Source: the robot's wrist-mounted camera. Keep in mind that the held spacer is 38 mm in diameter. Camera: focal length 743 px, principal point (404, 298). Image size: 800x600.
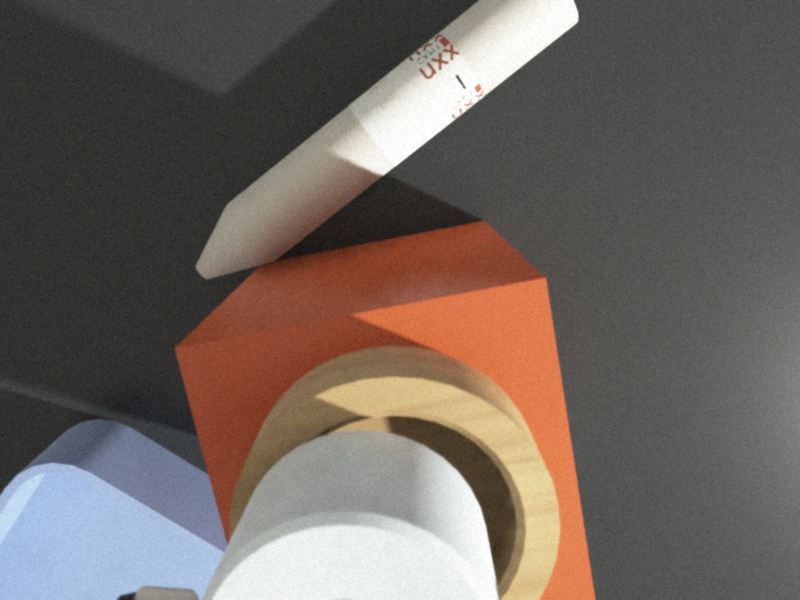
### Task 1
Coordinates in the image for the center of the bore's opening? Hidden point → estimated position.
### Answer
(395, 534)

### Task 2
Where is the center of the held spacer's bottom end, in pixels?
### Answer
(363, 546)

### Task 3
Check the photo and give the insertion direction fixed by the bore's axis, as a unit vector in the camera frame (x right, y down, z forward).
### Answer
[-0.01, -0.21, 0.98]

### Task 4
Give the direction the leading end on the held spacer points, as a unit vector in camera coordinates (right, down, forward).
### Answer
[0.02, -0.18, 0.98]

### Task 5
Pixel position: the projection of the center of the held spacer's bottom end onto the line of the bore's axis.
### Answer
(395, 542)

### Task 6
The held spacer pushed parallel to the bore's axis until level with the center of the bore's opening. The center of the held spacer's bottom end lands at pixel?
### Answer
(364, 538)

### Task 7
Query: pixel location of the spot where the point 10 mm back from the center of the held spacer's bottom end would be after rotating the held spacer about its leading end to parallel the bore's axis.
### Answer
(361, 584)

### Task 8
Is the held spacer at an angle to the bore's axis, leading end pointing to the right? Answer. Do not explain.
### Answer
yes

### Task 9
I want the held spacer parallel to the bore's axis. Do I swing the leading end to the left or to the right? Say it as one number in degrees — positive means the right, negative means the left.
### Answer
-2

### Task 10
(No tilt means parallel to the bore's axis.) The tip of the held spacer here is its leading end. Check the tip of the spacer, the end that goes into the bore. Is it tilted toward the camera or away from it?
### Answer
Away from it

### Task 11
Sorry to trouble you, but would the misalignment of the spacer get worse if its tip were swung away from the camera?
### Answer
Yes

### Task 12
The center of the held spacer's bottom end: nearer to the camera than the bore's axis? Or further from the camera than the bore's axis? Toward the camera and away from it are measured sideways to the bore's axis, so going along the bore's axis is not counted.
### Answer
further

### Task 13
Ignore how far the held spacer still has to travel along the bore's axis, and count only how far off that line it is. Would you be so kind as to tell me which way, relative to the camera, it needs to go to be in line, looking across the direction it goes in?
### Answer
Toward the camera
